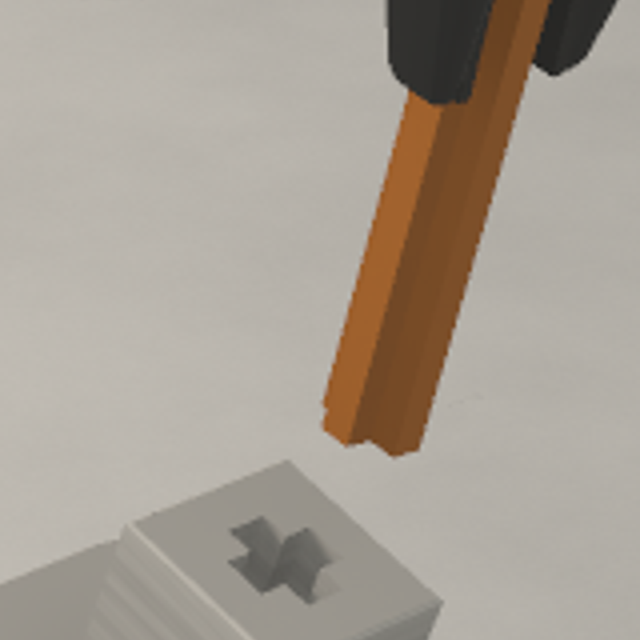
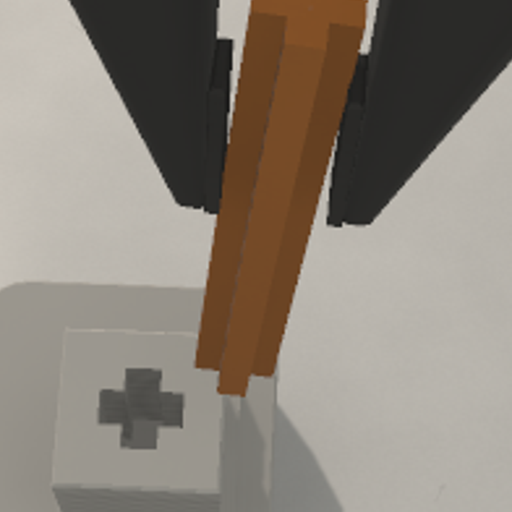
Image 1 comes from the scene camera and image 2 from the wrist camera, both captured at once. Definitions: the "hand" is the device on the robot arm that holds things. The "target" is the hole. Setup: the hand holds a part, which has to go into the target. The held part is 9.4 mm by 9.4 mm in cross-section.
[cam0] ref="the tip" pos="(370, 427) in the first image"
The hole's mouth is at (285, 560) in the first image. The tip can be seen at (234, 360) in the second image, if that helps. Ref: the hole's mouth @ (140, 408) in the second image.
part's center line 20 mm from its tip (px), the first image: (424, 237)
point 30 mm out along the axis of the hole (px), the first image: (384, 304)
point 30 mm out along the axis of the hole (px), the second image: (129, 319)
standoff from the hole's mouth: 9 mm
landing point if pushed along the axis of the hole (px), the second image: (233, 383)
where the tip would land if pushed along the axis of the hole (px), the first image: (342, 497)
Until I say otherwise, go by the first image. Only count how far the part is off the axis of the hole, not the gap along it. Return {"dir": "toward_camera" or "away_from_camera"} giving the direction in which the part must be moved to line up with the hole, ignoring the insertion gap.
{"dir": "toward_camera"}
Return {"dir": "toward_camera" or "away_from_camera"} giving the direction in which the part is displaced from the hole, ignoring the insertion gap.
{"dir": "away_from_camera"}
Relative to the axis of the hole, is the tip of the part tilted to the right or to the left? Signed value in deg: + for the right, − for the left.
5
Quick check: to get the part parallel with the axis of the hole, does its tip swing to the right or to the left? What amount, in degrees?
5 degrees left
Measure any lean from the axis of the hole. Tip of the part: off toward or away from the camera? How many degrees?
Toward, 7°
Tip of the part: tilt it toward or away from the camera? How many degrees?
Away, 7°
